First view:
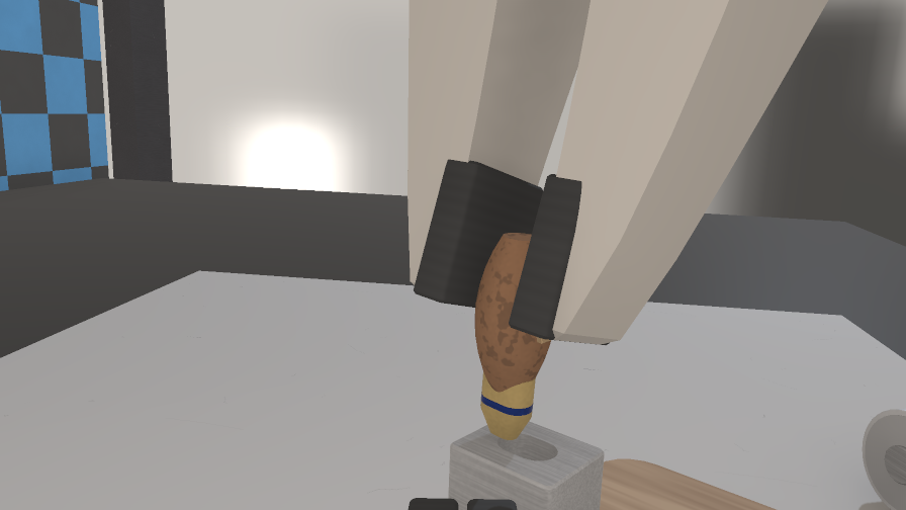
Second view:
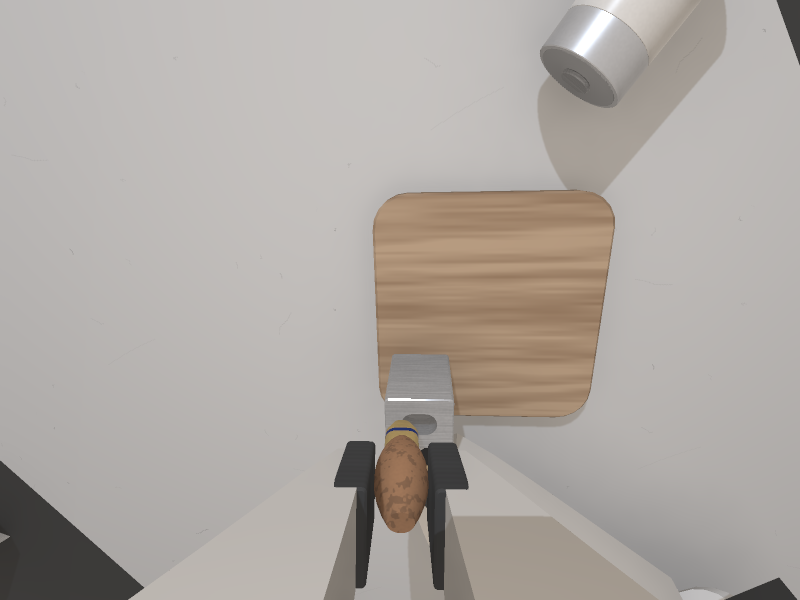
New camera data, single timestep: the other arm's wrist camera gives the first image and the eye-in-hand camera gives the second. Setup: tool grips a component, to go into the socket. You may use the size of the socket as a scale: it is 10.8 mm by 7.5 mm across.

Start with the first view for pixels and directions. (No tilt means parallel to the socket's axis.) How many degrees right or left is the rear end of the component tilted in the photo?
2° right.

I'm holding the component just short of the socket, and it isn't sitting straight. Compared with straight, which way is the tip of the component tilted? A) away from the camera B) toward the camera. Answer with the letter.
A

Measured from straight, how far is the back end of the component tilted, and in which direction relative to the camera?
2°, toward the camera

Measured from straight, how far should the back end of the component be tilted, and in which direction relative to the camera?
2°, away from the camera

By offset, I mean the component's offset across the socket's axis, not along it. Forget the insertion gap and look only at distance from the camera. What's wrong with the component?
Too far from the camera.

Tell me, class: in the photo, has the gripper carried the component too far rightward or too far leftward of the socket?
It has carried it too far leftward.

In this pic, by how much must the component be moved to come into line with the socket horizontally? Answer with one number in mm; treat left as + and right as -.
-4 mm

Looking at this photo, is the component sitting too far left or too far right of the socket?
It's sitting too far left.
